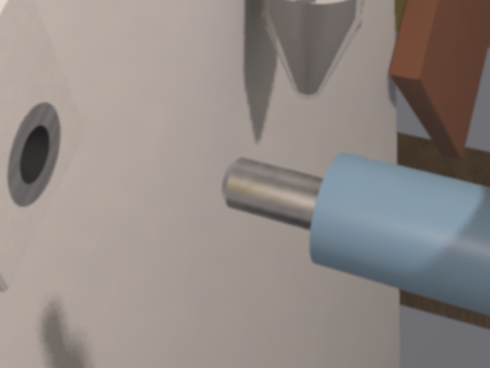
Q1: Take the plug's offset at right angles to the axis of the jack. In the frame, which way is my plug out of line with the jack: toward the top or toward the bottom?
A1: top

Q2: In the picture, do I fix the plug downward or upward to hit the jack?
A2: Fix it downward in the picture.

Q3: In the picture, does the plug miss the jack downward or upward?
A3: It misses upward in the picture.

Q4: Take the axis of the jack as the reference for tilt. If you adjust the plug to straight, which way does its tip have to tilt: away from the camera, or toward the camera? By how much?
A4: Toward the camera, 3 degrees

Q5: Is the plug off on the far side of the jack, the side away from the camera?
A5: Yes
